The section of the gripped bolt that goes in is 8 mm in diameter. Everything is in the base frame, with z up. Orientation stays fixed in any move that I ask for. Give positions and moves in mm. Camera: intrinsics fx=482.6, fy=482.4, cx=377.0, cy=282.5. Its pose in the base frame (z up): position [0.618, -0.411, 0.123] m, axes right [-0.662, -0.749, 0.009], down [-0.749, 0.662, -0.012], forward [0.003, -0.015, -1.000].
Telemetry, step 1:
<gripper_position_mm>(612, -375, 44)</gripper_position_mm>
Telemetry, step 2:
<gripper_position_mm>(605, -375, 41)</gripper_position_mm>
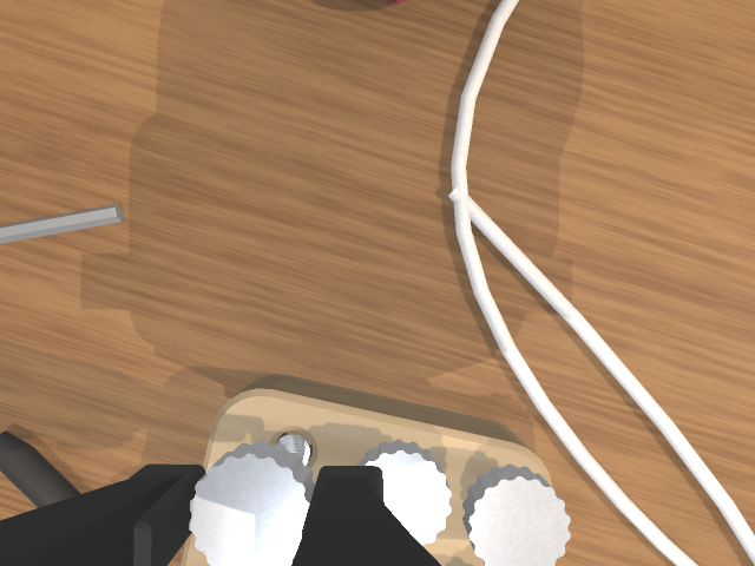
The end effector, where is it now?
(605, -375, 41)
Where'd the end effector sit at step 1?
(612, -375, 44)
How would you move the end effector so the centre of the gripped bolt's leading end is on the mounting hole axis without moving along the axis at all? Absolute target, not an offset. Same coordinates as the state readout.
(605, -375, 41)
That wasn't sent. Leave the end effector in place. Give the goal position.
(605, -375, 41)
